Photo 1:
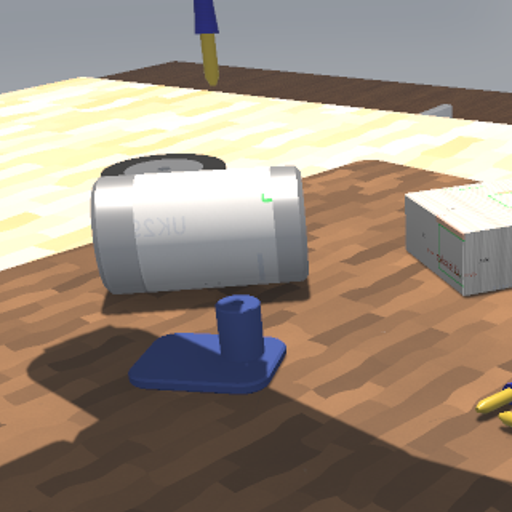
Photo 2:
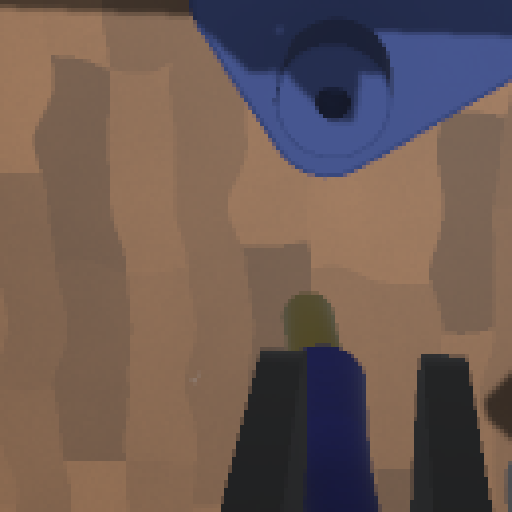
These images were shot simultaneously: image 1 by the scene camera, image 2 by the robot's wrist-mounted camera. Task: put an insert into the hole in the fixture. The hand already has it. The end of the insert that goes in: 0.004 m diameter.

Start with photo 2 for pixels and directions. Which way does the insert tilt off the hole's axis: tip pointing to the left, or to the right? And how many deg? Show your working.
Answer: Tip at (305, 302)
20 mm back along its center line: (328, 434)
If it were straight, that would be at (290, 411)
The difference has a component of 37.2 px to the right
At about 15.05 px/mm, that's 37.2 / 15.05 = 2.5 mm
Its rear end leans asin(2.5 / 20) = 7° that way, so its tip points to the left
=> Left, 7°

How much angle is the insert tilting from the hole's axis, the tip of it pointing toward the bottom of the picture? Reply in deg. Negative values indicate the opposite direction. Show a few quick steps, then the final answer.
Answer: Tip at (305, 302)
20 mm back along its center line: (328, 434)
If it were straight, that would be at (290, 411)
The difference has a component of 24.8 px toward the bottom of the picture
At about 13.72 px/mm, that's 24.8 / 13.72 = 1.8 mm
Its rear end leans asin(1.8 / 20) = 5° that way, so its tip points toward the top of the picture
=> -5
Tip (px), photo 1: (213, 85)
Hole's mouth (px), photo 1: (237, 303)
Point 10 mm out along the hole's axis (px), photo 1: (234, 272)
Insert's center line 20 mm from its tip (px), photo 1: (204, 7)
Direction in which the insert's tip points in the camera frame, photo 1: [0.06, 0.94, 0.33]
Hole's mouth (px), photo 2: (332, 102)
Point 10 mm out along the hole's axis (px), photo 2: (329, 124)
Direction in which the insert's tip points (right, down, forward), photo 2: [-0.13, -0.38, 0.92]
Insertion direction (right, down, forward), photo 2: [0.00, -0.30, 0.95]
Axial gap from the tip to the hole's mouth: 65.1 mm
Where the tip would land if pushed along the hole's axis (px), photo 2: (333, 102)
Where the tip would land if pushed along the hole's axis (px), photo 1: (237, 303)

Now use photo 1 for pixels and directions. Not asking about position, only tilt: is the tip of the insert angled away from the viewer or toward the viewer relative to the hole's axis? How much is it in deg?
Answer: Toward, 9°

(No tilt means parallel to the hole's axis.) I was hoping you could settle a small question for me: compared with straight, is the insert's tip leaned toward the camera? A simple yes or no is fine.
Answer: Yes
